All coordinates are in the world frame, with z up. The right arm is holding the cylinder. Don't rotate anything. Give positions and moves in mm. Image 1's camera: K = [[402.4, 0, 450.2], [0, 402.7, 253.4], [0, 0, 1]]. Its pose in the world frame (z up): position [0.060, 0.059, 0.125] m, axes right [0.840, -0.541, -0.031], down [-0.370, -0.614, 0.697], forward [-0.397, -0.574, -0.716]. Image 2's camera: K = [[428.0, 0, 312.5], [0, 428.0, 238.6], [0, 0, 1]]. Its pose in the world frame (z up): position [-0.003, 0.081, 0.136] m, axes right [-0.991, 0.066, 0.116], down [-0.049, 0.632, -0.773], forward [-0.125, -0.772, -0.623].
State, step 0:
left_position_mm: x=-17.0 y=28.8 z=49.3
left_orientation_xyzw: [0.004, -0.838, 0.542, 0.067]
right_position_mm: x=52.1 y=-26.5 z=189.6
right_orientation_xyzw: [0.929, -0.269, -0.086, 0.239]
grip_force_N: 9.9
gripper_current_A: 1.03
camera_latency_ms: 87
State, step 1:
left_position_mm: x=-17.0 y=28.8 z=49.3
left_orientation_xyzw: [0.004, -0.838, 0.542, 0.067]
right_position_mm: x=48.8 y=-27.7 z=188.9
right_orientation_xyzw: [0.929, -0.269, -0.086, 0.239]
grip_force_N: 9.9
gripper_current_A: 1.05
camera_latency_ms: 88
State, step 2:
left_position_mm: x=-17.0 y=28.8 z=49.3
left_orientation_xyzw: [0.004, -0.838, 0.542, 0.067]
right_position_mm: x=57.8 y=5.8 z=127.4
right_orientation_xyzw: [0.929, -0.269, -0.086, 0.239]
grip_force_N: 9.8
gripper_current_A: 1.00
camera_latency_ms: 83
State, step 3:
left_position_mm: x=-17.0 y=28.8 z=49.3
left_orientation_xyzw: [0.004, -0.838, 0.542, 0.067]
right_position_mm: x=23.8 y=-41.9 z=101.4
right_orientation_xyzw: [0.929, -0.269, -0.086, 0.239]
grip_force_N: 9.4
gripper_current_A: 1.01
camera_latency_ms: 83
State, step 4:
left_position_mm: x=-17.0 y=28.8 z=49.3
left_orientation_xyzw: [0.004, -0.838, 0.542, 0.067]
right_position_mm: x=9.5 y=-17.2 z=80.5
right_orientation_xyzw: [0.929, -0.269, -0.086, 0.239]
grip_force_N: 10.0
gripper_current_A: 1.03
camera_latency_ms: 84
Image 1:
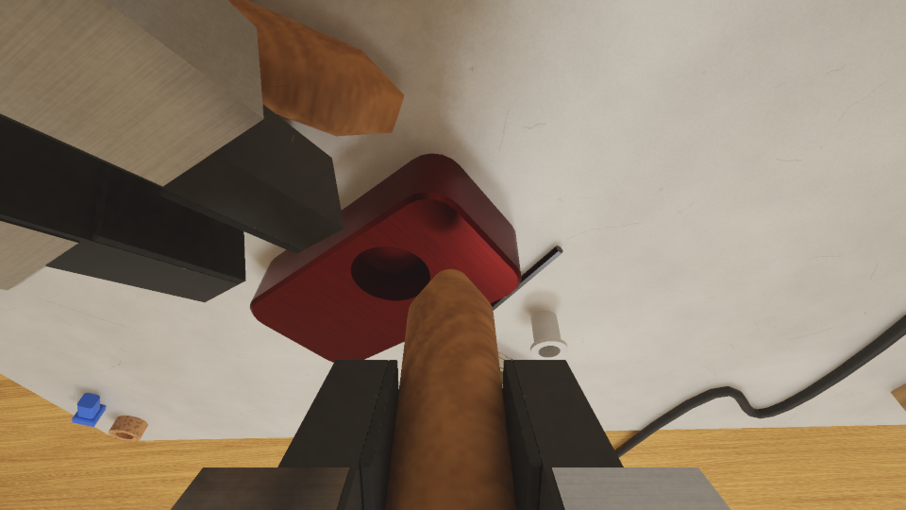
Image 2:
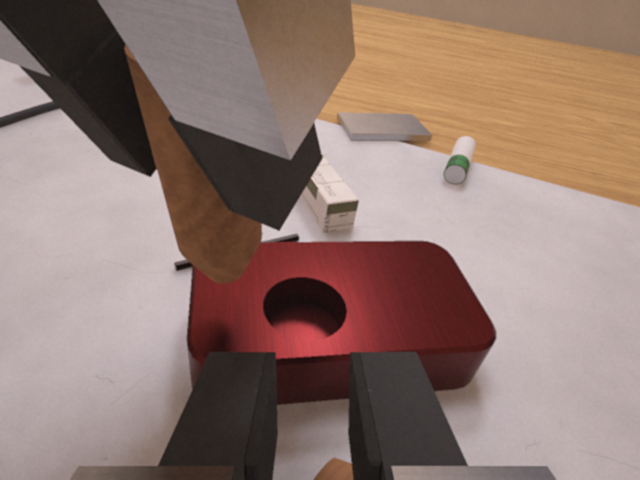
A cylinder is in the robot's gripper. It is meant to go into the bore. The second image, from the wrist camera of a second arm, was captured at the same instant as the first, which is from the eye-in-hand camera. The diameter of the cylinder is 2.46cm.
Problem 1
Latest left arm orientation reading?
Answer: [0.004, -0.838, 0.542, 0.067]
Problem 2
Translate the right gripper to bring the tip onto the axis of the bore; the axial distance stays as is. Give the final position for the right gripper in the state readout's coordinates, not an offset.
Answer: x=-17.5 y=-17.2 z=80.5
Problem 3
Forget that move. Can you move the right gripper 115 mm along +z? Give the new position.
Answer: x=9.5 y=-17.2 z=195.5
